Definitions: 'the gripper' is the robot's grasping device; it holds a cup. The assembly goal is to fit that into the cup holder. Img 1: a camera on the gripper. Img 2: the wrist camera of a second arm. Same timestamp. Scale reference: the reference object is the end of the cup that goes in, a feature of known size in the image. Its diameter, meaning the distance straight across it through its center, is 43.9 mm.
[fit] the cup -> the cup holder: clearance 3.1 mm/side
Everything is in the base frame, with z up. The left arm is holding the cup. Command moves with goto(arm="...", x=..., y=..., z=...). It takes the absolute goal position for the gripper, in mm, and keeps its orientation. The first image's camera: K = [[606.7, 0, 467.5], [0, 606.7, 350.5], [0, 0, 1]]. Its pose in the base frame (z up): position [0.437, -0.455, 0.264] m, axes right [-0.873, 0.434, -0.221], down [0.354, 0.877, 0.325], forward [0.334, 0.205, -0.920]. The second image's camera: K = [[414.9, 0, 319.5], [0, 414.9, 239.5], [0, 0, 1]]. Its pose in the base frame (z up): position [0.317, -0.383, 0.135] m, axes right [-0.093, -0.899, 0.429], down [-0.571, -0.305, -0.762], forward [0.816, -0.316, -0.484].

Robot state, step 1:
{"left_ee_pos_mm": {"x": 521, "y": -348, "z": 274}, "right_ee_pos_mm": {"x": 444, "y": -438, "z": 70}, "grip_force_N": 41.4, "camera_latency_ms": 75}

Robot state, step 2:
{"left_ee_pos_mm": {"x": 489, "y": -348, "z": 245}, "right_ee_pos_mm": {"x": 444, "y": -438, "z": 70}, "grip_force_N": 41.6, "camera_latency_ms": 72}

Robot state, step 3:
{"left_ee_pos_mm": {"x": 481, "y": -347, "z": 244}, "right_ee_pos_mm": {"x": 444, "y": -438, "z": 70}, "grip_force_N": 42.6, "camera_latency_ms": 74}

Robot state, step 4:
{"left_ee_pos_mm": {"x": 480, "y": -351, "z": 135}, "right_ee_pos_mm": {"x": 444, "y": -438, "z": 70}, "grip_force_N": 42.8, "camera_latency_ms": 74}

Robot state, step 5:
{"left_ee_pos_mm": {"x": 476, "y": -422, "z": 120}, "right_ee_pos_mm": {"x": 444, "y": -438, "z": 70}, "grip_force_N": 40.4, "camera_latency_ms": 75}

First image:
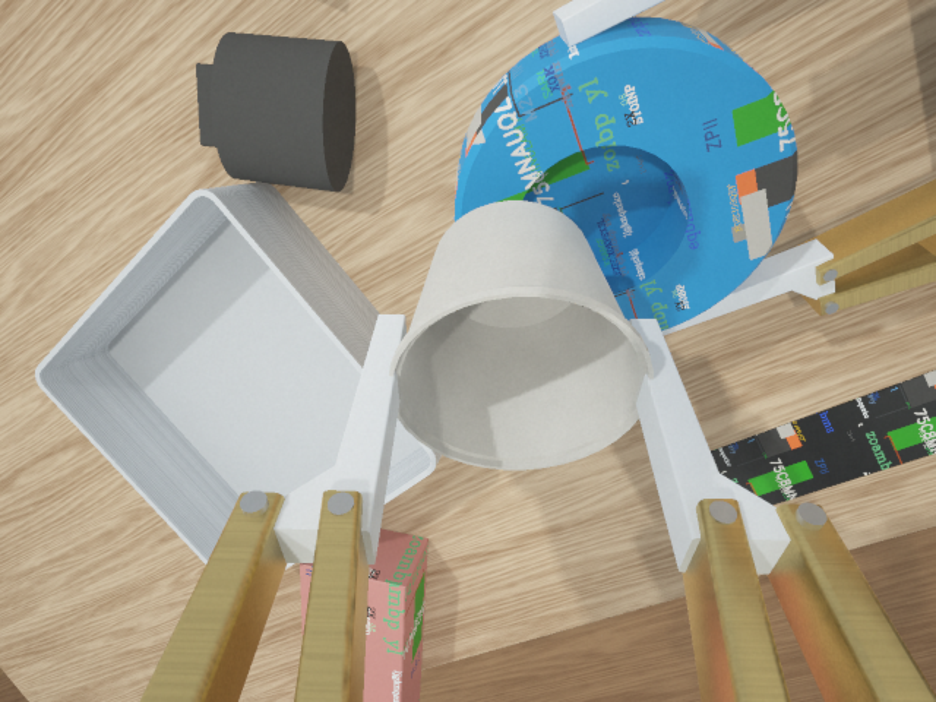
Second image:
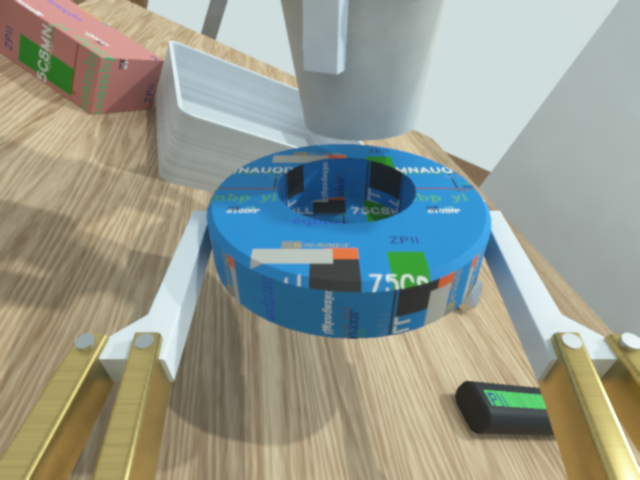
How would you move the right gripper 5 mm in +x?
goto(arm="right", x=449, y=-438, z=70)
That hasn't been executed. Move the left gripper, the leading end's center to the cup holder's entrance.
goto(arm="left", x=451, y=-420, z=102)
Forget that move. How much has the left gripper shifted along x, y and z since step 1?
{"x": -45, "y": -74, "z": -154}
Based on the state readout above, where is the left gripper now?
{"x": 476, "y": -422, "z": 120}
